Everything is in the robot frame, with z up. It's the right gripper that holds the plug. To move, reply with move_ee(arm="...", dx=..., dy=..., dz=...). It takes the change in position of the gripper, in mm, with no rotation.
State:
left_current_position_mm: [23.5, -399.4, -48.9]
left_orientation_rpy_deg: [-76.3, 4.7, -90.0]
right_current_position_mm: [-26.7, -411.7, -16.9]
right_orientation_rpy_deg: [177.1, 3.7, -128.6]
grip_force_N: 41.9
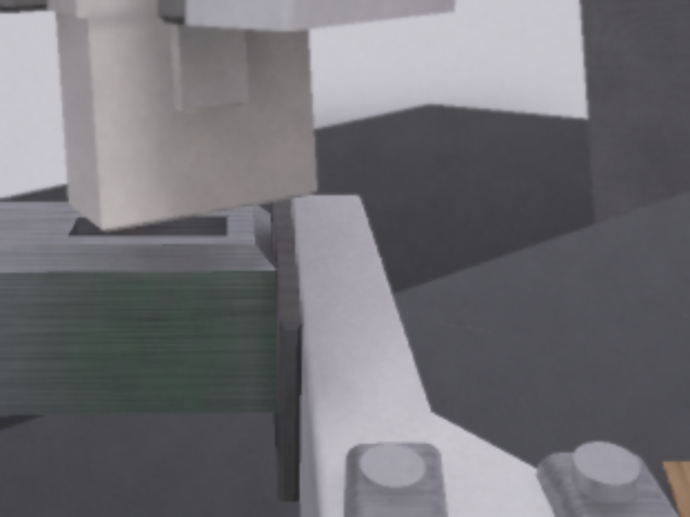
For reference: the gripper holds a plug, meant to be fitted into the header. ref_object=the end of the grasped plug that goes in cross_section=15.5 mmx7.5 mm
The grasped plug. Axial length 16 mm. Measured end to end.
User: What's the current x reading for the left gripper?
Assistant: 23.5

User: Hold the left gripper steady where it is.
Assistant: move_ee(arm="left", dx=0.0, dy=0.0, dz=0.0)
